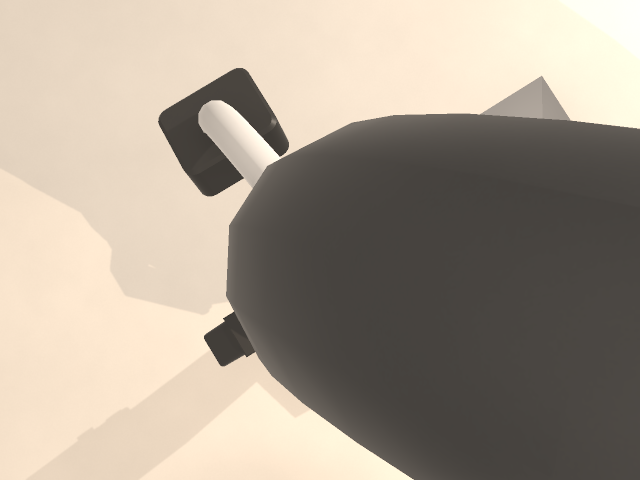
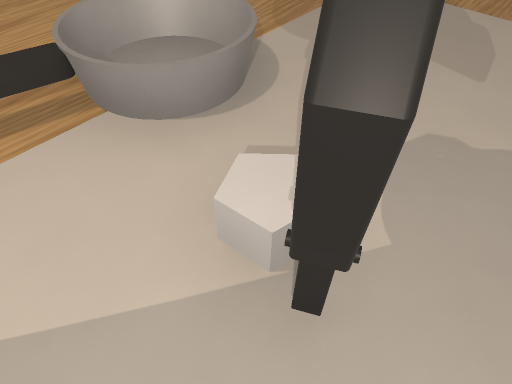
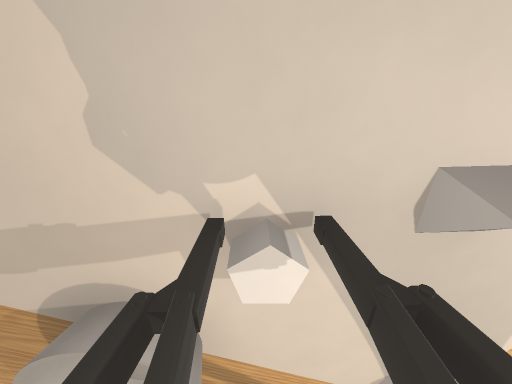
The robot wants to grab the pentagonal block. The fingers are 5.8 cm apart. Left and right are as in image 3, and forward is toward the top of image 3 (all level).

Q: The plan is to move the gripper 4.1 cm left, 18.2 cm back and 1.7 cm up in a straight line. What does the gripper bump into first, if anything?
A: The pan
